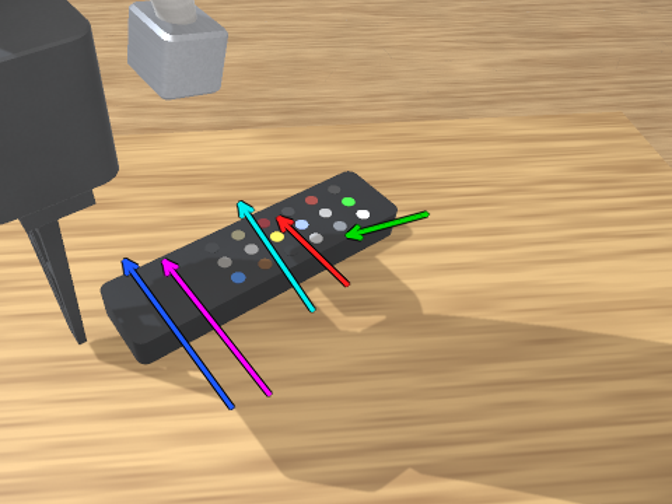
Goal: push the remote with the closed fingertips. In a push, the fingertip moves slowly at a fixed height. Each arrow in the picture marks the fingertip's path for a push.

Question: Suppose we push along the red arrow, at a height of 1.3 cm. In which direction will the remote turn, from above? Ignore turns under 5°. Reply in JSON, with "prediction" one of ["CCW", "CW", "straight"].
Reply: {"prediction": "CCW"}
